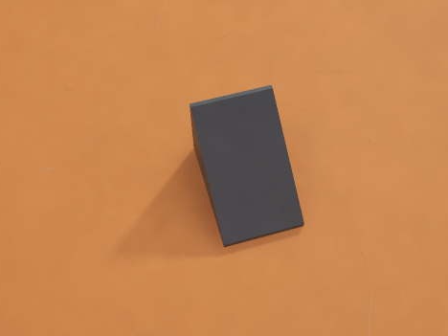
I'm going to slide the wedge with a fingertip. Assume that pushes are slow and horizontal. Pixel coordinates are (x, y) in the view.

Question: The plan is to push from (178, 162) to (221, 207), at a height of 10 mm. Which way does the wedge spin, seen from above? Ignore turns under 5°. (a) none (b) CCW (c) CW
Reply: b
